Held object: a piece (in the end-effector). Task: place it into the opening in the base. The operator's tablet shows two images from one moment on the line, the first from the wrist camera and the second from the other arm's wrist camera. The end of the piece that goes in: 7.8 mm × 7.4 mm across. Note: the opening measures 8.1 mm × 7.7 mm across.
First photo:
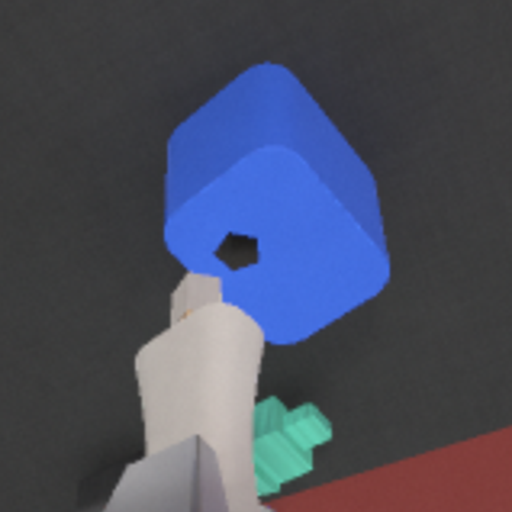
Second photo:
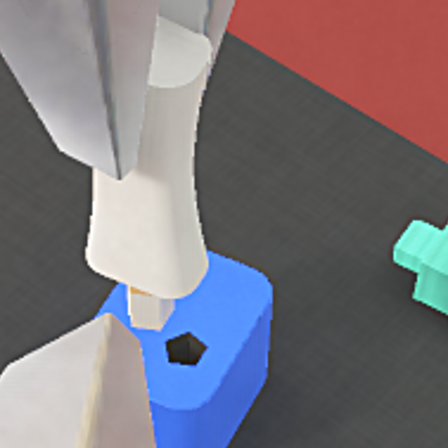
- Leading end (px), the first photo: (199, 291)
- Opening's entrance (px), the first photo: (238, 251)
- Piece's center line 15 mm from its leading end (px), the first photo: (198, 361)
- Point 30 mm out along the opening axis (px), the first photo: (241, 374)
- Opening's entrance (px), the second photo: (185, 349)
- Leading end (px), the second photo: (149, 314)
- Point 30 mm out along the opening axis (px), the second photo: (183, 235)
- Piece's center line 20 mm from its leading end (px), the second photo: (146, 228)
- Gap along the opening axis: 21.5 mm
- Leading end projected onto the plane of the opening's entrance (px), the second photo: (153, 391)
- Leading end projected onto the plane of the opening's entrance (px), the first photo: (199, 206)
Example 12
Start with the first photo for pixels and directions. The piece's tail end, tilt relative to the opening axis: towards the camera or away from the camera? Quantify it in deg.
0°
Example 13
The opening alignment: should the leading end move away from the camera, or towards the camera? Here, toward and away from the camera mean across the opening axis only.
Away
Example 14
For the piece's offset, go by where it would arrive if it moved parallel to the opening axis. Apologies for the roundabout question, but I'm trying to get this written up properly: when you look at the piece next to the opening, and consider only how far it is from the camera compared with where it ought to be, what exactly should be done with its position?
Move it farther from the camera
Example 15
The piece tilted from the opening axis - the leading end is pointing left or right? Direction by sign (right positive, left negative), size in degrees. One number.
0
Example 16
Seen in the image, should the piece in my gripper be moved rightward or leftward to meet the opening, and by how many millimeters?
Rightward, 6.3 mm
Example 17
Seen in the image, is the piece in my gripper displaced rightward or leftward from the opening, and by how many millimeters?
Leftward, 6.3 mm
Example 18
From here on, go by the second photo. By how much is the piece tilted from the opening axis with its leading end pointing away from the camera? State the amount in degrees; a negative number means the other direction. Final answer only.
0
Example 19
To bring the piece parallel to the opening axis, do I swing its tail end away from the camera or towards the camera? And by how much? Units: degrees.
0°
